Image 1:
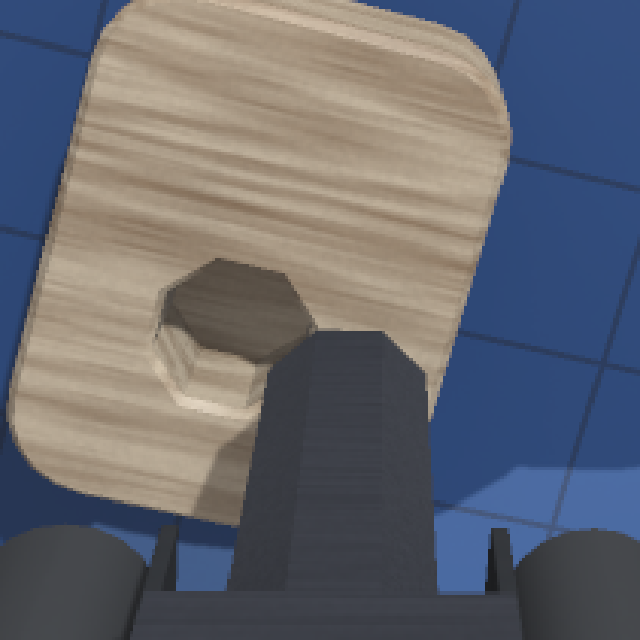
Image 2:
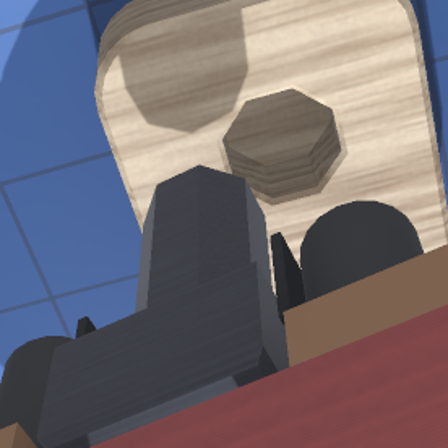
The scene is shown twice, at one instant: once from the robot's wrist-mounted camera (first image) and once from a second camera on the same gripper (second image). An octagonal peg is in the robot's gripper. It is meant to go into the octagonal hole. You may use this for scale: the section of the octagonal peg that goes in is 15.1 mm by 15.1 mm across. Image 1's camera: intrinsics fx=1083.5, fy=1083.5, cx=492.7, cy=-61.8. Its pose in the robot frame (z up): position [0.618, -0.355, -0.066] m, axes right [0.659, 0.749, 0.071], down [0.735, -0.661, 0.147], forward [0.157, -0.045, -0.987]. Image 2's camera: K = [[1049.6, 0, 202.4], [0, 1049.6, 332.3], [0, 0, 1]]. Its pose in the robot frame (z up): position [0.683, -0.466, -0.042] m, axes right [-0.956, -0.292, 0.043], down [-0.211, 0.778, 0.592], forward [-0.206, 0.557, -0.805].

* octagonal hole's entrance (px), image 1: (231, 340)
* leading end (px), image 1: (345, 401)
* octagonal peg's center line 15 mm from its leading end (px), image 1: (338, 511)
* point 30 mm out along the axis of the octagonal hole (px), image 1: (166, 538)
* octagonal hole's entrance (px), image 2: (282, 147)
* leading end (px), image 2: (204, 220)
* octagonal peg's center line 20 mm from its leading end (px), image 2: (204, 302)
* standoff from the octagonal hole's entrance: 10.0 mm
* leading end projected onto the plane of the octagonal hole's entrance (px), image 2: (200, 184)
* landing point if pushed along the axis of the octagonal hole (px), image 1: (351, 347)
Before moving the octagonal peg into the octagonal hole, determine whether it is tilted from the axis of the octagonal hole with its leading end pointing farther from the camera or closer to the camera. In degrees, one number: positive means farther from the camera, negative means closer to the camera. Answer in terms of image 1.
-2
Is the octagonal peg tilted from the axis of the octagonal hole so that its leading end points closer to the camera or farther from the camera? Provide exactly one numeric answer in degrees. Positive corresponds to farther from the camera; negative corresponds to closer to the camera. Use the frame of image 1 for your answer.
-2
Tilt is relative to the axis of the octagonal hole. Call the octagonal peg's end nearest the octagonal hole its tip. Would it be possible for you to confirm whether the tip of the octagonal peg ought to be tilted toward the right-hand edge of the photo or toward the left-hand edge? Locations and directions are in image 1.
It ought to be tilted toward the right-hand edge.
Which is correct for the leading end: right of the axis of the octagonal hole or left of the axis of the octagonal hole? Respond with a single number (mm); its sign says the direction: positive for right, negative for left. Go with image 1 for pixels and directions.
12.5
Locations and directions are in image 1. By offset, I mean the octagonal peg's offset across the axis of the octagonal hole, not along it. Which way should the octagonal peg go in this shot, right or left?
It should go left.
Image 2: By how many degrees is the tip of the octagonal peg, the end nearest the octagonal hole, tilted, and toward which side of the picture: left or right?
2° to the right
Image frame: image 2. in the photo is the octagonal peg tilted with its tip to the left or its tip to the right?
right
